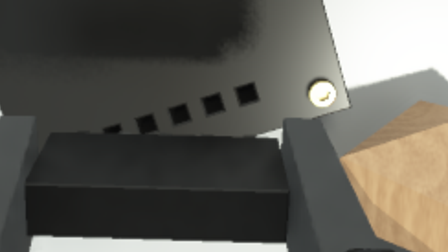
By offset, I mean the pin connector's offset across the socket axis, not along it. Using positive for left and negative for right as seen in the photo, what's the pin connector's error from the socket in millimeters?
+2 mm
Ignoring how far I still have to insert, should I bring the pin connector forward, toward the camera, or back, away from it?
I should bring it back.
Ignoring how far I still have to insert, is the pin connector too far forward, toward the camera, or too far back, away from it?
It's too far forward.
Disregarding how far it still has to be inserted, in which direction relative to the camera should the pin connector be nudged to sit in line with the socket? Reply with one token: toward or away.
away
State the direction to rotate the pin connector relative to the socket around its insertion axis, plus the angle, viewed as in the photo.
counterclockwise, 19°
